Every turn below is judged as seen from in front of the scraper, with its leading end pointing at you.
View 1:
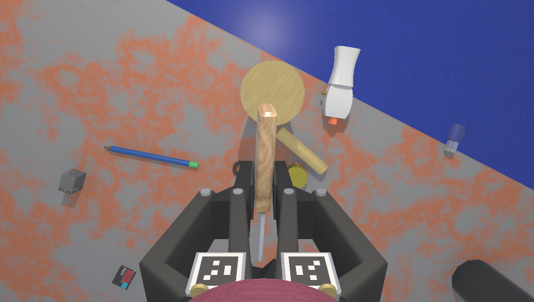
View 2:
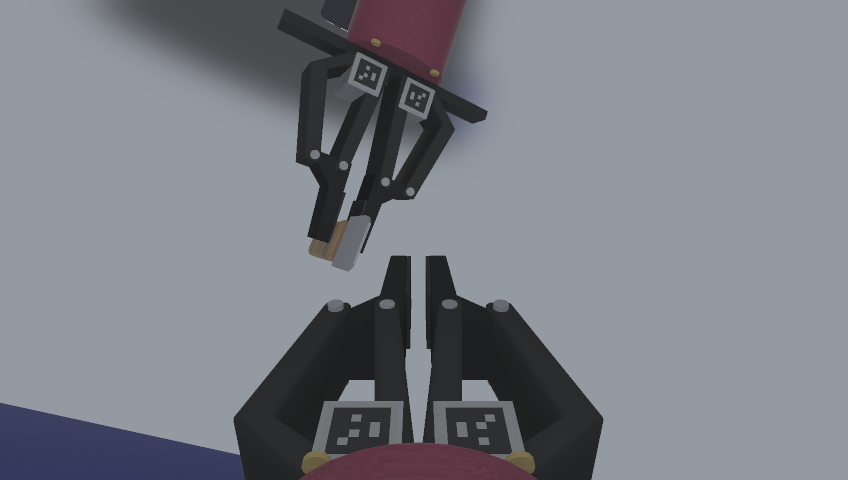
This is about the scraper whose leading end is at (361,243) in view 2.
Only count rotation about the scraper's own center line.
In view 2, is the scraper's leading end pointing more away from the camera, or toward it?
Toward
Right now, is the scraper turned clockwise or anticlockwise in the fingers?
Clockwise
